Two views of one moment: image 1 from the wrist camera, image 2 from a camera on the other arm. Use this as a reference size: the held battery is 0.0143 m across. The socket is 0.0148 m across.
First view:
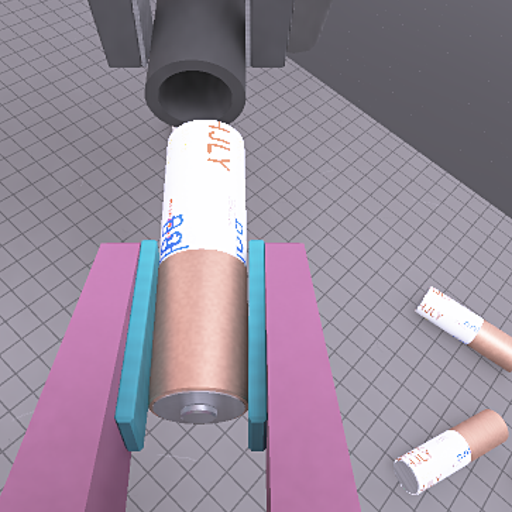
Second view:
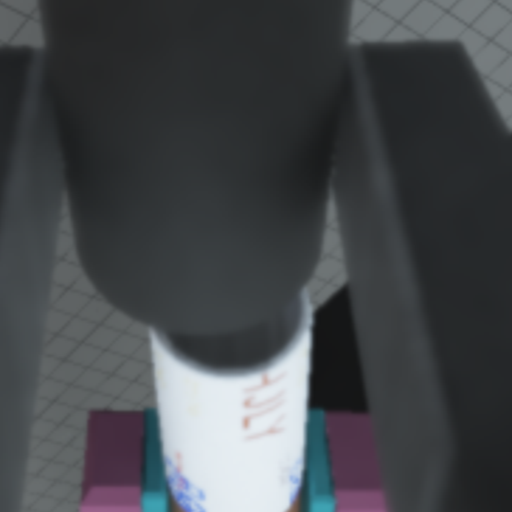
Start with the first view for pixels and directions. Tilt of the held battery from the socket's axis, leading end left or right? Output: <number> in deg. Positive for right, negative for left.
-1
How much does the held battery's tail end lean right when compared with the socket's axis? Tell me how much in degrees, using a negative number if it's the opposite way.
1
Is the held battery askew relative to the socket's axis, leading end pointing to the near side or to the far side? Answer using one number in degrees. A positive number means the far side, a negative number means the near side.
3
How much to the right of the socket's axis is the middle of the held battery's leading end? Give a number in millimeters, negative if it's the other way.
2.6
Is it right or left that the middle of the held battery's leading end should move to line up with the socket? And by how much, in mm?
left, 2.6 mm
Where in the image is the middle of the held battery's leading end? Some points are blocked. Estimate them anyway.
(206, 145)
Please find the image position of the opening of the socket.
(195, 98)
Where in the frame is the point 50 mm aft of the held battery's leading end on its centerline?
(199, 409)
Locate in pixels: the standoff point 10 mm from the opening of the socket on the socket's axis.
(192, 136)
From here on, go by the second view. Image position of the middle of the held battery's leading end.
(228, 303)
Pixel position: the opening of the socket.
(197, 221)
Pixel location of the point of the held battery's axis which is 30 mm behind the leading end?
(233, 471)
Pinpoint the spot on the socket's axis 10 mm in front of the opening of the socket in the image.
(198, 290)
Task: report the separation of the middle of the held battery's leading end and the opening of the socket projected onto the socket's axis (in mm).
12.1 mm
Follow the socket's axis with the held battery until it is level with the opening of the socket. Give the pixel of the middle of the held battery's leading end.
(230, 220)
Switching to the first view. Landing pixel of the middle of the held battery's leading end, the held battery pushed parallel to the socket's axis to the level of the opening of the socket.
(208, 98)
